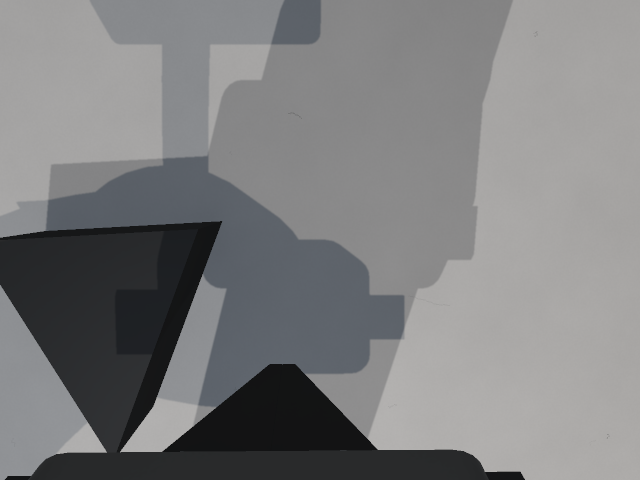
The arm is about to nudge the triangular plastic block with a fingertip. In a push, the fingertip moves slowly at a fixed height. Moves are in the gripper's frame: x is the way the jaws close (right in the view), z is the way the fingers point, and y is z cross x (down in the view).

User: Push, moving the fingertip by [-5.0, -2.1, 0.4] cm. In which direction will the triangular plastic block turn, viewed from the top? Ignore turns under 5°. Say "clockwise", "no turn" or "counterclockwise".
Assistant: no turn

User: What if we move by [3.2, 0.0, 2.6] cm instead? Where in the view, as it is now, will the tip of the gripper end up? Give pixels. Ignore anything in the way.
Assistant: [364, 334]

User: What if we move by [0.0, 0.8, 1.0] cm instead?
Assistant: [284, 375]
